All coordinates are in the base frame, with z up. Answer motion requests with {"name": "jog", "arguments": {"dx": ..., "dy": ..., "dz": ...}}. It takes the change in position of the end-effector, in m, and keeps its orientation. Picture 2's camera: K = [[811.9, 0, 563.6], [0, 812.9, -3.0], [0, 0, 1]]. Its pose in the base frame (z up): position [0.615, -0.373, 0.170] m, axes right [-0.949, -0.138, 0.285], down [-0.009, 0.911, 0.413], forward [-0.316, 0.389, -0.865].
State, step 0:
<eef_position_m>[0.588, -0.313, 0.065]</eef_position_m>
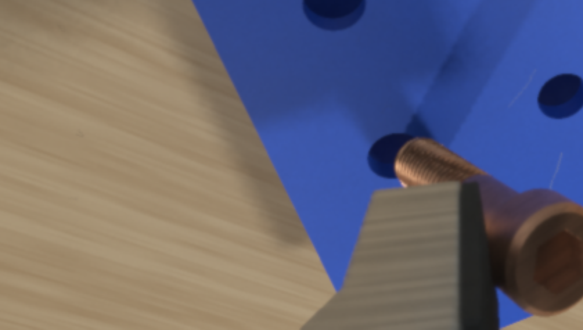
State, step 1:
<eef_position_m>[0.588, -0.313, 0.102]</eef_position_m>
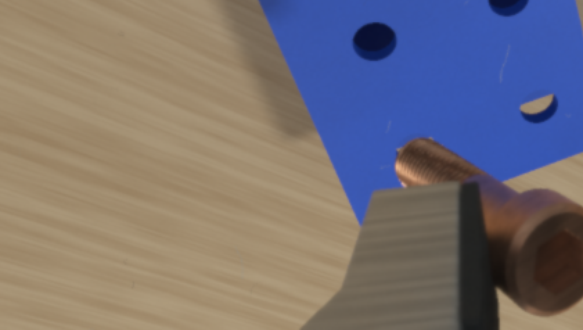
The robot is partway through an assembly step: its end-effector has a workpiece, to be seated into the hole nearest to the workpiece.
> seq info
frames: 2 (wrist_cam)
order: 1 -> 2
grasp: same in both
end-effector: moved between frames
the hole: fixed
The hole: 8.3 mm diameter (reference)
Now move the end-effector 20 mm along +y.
{"name": "jog", "arguments": {"dx": 0.000, "dy": 0.020, "dz": 0.000}}
